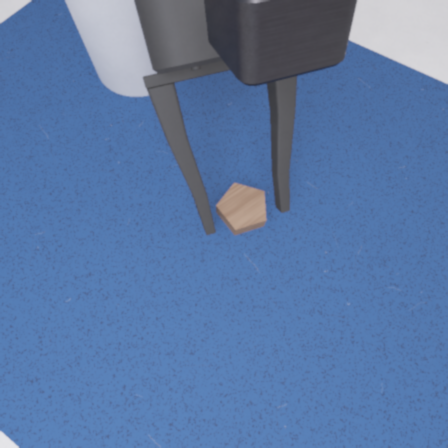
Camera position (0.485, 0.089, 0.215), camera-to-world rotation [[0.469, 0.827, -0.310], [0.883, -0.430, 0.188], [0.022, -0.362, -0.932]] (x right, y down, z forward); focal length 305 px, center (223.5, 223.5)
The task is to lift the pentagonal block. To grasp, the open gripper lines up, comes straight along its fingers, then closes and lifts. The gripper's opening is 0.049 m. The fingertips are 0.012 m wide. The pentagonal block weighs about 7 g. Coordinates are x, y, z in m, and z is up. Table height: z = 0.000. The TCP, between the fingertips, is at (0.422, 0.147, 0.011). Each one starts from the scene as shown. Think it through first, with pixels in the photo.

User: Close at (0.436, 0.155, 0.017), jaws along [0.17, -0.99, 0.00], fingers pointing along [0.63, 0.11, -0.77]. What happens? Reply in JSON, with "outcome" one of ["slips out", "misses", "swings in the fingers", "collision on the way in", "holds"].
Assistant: Open fingertips: (241, 248) and (294, 208)
Their height above the table: 0.017 m
Way in: clear.
Between the pads: nothing. They close 0.002 m to the side of it.
Answer: {"outcome": "misses"}

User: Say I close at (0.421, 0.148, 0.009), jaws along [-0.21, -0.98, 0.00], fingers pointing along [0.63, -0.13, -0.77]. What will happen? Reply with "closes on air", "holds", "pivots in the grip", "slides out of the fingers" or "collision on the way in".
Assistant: Open fingertips: (215, 227) and (278, 211)
Their height above the table: 0.009 m
Way in: clear.
The fingers overlap it by 0.010 m from their tips.
Width at the pads: 0.033 m
Once gripped, the pads press on it about 25° from head-on.
Weight: about 7 g
Center of mass: (242, 208)
The pads can hold that.
Answer: holds

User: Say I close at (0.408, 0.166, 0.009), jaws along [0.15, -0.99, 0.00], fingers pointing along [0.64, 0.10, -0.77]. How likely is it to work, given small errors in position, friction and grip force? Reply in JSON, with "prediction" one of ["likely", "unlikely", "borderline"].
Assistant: Open fingertips: (234, 212) and (284, 177)
Their height above the table: 0.009 m
Way in: a finger hits the pentagonal block at (225, 200).
Answer: {"prediction": "unlikely"}
